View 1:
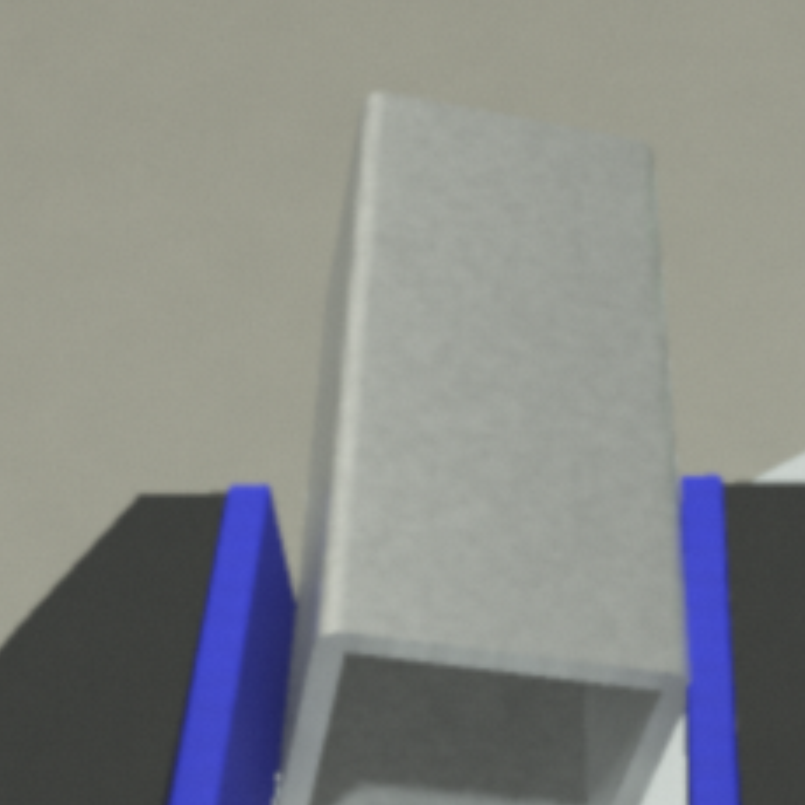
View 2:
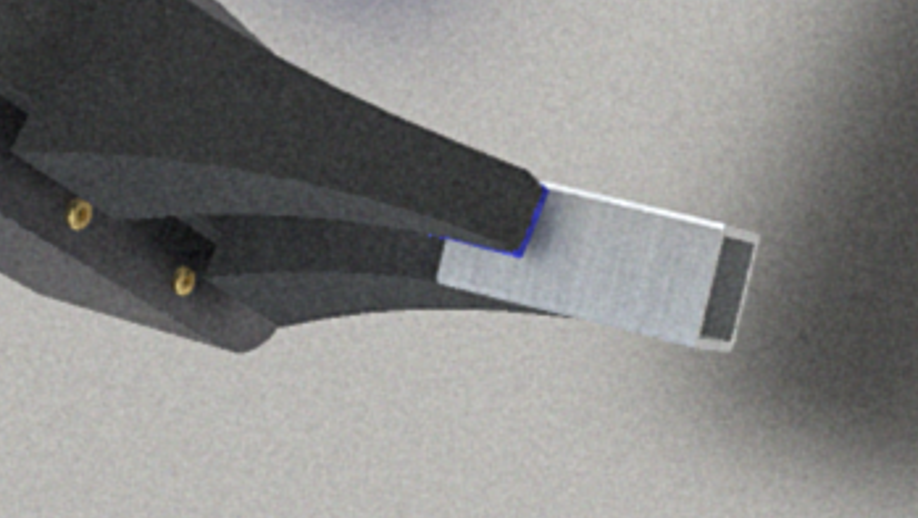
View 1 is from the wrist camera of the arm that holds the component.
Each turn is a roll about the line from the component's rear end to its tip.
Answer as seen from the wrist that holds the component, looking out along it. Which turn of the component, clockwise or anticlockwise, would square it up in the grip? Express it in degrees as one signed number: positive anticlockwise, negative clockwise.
15.6
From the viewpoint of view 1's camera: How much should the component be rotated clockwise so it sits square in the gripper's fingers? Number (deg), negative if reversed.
-15.6
